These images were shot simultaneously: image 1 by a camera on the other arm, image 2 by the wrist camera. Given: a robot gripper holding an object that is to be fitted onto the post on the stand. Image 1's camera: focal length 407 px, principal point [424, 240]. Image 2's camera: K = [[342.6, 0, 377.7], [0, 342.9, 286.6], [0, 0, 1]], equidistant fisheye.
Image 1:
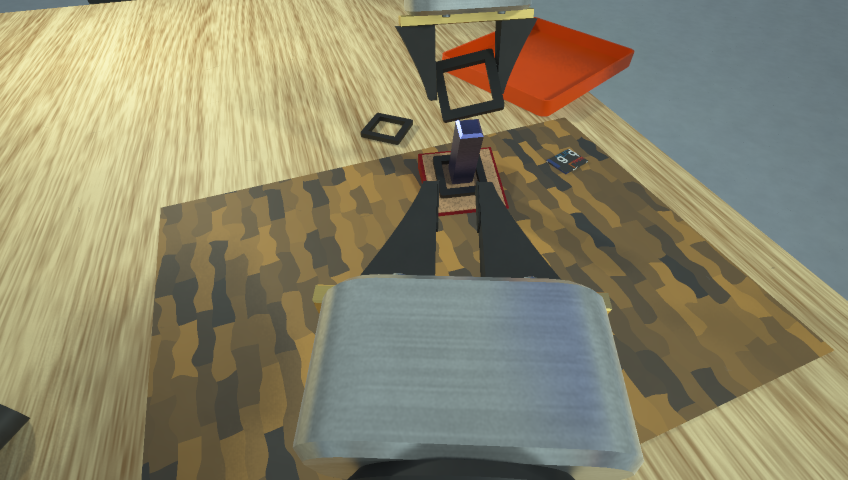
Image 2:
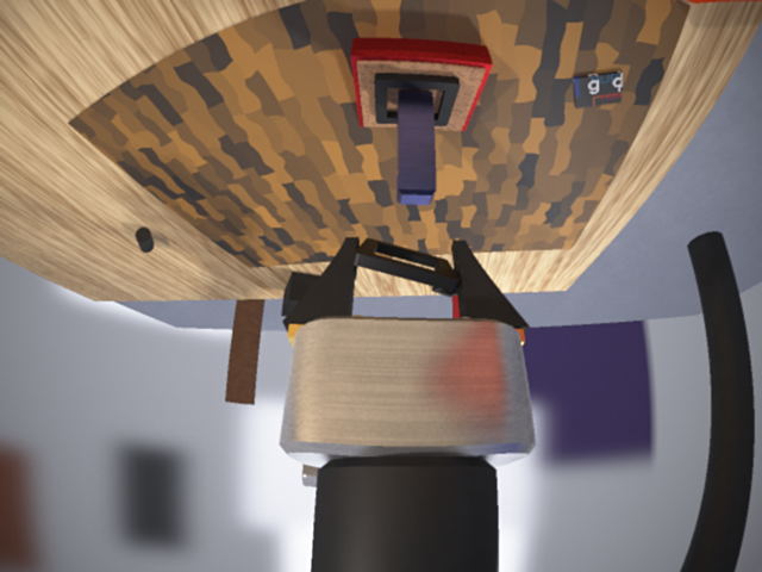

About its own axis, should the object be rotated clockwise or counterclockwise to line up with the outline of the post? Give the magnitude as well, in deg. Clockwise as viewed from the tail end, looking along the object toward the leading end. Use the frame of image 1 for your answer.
1° clockwise
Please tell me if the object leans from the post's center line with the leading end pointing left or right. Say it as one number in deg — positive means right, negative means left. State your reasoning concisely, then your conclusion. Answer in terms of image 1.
Leading end at [467, 87]
10 mm back along its center line: [467, 81]
If it were straight, that would be at [469, 75]
The difference has a component of 1.5 px left
At about 1.5 px/mm, that's 1.5 / 1.5 = 1.0 mm
Its tail end leans asin(1.0 / 10) = 6° that way, so its leading end points right
Final answer: +6
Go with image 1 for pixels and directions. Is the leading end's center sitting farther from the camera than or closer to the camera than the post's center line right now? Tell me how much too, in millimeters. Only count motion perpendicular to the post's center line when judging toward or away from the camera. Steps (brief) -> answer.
Image 1: leading end at [467, 87], post at [469, 126]
Image 2: leading end at [408, 256], post at [415, 200]
Let g be the gap along the axis, d the offset away from image 1's camera, and s the offset to the right in image 1
s ≈ -6.6 mm
In image 1 it looks 25.1 mm out along the axis: 0.7 g + 0.72 d + 0.01 s = 25.1
In image 2 it looks 24.5 mm out along the axis: 0.94 g - 0.3 d + 0.14 s = 24.5
Solving: g = 29.2 mm, d = 6.6 mm
Final answer: 6.6 mm farther
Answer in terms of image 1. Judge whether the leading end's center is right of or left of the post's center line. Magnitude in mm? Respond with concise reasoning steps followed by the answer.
Leading end at [467, 87], post at [469, 126]
Gap along the axis ≈ 29.1 mm
Pushed straight on, it lands at [462, 118]
Its miss has a component of 8.9 px left
Scale that way ≈ 1.34 px/mm
Offset = 8.9 / 1.34 = 6.6 mm
Final answer: 6.6 mm left
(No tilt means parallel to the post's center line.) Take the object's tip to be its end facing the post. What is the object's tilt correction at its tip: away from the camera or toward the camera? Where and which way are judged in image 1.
The tip needs 25° toward the camera.
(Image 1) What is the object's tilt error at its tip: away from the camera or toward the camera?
The tip is off by 25° away from the camera.
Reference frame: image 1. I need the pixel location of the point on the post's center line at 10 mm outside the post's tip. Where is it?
[471, 116]
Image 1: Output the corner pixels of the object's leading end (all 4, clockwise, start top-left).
[432, 66], [492, 51], [504, 109], [443, 123]
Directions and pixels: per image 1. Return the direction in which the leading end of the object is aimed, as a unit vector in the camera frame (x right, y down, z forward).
[0.13, 0.08, 0.99]
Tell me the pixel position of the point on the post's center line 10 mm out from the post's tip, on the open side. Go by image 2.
[415, 219]
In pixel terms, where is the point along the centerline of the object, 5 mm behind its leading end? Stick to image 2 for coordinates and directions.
[405, 266]
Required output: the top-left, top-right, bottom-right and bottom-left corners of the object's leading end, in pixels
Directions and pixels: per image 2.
[366, 237], [447, 259], [461, 281], [354, 251]
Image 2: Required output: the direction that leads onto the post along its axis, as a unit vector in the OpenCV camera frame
[0.03, -1.00, 0.09]
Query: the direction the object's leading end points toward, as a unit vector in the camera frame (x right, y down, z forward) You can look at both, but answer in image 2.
[0.25, -0.93, -0.28]
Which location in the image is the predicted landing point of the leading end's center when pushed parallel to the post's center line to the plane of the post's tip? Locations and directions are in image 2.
[408, 193]
